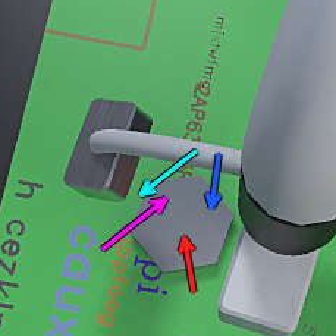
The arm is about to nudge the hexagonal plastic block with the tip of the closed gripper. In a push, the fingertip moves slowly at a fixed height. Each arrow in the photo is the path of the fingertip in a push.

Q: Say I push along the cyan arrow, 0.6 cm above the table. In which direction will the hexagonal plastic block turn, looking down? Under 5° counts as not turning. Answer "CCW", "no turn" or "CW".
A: CCW
